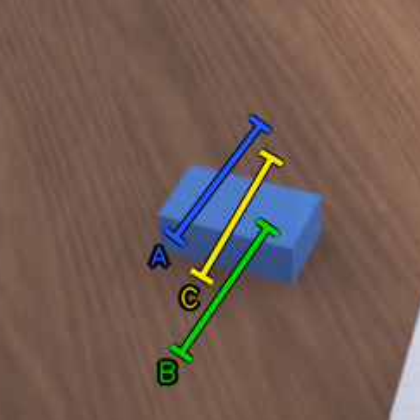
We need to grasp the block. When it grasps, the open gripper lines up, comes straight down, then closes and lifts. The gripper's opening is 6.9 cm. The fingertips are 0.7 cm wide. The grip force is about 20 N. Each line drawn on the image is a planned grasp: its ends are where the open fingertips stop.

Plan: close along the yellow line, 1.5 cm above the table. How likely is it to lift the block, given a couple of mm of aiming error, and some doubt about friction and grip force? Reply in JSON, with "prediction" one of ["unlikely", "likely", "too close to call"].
{"prediction": "likely"}
